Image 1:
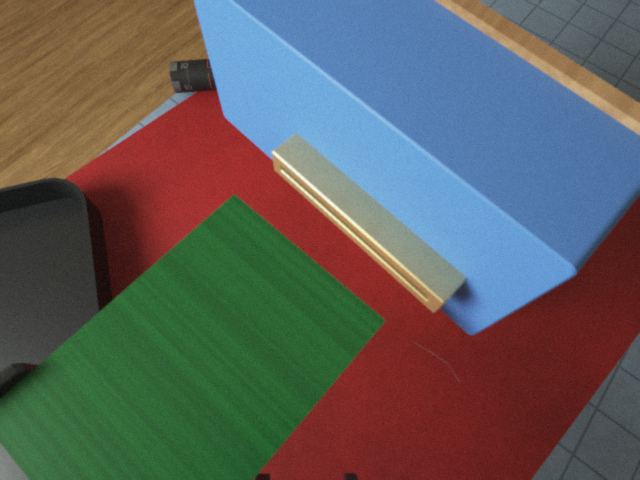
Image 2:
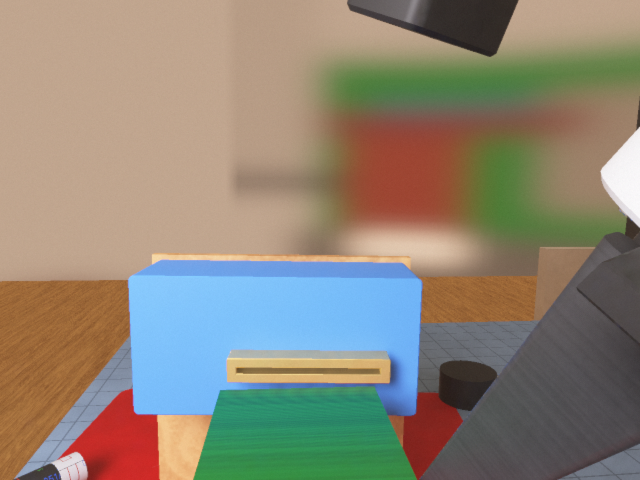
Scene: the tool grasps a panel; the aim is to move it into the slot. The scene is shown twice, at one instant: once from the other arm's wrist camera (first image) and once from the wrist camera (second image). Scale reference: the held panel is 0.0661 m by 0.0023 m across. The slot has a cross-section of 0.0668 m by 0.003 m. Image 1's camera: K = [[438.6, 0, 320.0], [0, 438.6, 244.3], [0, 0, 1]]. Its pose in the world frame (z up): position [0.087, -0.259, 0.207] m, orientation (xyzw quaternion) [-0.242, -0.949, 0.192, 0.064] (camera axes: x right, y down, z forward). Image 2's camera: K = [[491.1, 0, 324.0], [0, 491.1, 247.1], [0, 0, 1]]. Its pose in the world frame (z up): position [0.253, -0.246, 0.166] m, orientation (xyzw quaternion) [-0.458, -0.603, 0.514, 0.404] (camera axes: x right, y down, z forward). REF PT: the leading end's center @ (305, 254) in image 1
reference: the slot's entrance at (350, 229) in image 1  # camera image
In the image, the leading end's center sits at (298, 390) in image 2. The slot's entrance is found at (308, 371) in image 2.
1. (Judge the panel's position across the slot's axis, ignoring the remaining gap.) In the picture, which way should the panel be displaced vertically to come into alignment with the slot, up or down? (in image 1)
Down
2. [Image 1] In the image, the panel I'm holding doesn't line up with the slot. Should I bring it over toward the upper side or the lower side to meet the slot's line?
lower
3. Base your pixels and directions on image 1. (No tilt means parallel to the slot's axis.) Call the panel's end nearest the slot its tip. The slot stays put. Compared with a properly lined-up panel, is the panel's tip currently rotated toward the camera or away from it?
The tip is rotated 2° away from the camera.
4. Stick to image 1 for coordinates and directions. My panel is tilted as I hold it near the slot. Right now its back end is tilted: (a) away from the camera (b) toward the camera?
b
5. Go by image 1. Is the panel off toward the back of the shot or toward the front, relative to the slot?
Toward the back
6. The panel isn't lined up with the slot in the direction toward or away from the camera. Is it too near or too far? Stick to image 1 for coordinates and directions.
Too far
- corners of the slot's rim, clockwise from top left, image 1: (280, 165), (429, 298), (426, 300), (281, 170)
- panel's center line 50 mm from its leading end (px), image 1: (189, 372)
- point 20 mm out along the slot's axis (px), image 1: (306, 269)
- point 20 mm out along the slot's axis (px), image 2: (308, 390)
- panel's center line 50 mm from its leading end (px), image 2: (303, 453)
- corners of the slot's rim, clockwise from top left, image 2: (236, 367), (381, 368), (381, 374), (236, 373)
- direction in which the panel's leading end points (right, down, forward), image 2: [-0.09, -0.13, 0.99]
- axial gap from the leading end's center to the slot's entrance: 0.016 m
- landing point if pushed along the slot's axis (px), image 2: (299, 375)
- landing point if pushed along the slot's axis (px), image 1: (339, 223)
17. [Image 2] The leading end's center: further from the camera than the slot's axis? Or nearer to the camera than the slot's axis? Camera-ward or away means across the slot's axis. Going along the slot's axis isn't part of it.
further
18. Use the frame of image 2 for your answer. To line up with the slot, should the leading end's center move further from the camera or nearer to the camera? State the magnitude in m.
nearer, 0.002 m
